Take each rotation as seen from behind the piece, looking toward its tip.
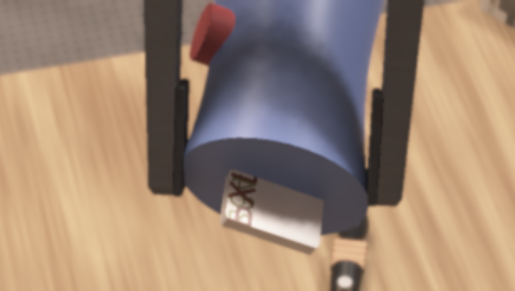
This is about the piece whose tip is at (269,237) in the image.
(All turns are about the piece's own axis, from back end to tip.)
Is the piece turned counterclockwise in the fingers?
Yes
